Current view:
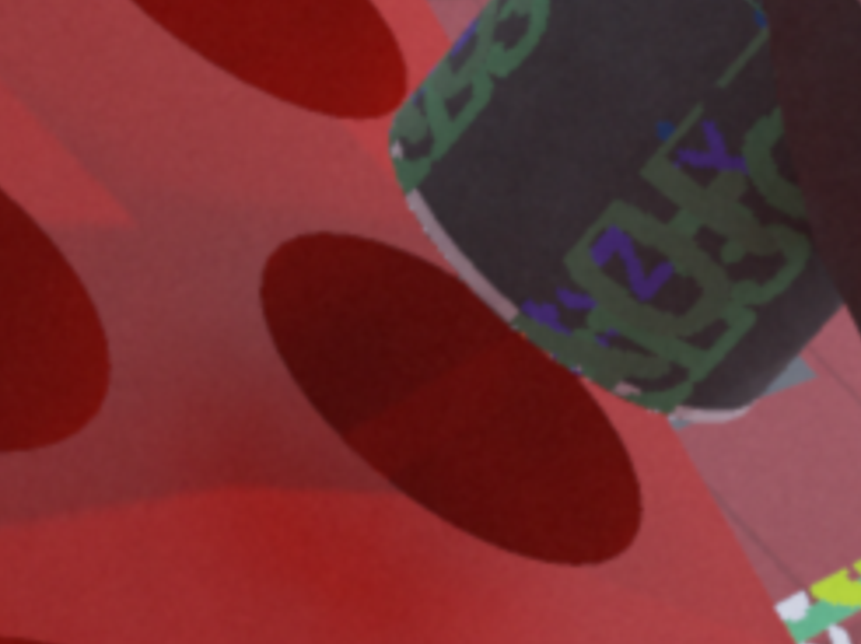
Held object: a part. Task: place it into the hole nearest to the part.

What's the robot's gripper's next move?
It's lined up and straight, so slide it straight in.

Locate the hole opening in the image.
(457, 395)

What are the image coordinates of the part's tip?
(576, 260)

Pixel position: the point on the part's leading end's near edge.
(512, 334)

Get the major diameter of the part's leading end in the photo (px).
459

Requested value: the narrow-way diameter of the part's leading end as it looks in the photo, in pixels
180

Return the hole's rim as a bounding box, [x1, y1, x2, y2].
[259, 232, 641, 565]

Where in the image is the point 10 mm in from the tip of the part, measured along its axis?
(683, 137)

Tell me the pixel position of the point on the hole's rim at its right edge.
(634, 540)

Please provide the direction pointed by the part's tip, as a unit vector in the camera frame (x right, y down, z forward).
[-0.66, 0.69, 0.30]

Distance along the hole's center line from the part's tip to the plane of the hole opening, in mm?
11 mm

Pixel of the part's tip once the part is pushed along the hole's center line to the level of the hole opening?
(459, 395)

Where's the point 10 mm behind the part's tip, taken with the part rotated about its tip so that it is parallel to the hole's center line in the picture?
(683, 137)

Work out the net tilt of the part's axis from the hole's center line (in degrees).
0
